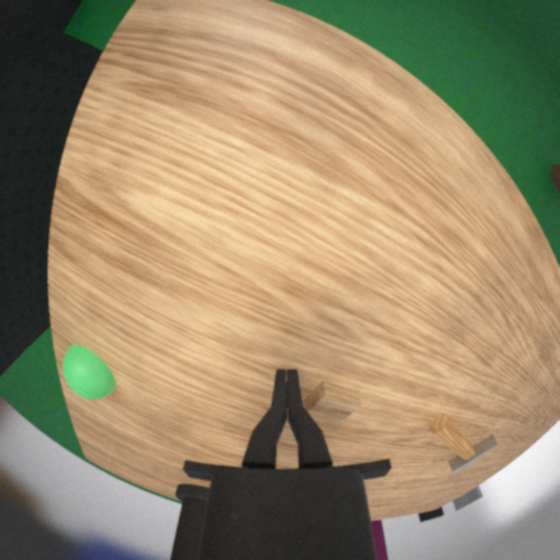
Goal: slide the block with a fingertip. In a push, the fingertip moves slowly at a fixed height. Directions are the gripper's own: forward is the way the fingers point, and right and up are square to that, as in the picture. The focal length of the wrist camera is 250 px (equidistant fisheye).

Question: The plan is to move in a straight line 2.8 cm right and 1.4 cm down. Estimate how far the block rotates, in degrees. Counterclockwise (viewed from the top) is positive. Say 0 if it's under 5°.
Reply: -23
